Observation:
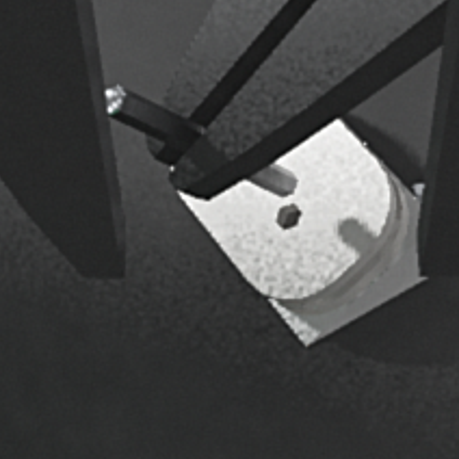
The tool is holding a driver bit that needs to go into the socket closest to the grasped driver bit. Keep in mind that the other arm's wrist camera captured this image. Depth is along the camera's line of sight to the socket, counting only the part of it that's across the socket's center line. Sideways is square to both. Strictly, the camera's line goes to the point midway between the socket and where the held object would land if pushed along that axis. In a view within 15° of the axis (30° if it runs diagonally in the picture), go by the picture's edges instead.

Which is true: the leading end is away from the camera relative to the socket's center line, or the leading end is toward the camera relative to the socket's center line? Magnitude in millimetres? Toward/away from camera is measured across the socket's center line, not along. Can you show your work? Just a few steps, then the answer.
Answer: Leading end at [288, 185], socket at [288, 216]
Gap along the axis ≈ 7.1 mm
Pushed straight in, it lands at [309, 204]
Its miss has a component of 8.0 px toward the camera
Scale that way ≈ 5.73 px/mm
Offset = 8.0 / 5.73 = 1.4 mm
Answer: toward, 1.4 mm
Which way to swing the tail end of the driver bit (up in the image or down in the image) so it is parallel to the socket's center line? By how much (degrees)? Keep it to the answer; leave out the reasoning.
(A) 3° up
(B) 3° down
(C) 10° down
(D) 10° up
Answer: D
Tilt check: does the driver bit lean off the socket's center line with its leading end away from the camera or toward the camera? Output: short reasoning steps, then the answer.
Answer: If it were straight, the driver bit would be seen about 35° from end-on
It's seen about 40° from end-on
Its tail end leans 40 - 35 = 5° away from the camera, so its leading end points toward the camera
Answer: toward
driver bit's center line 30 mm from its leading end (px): [145, 116]
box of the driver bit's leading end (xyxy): [277, 172, 299, 198]
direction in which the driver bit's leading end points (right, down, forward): [0.58, 0.25, 0.78]
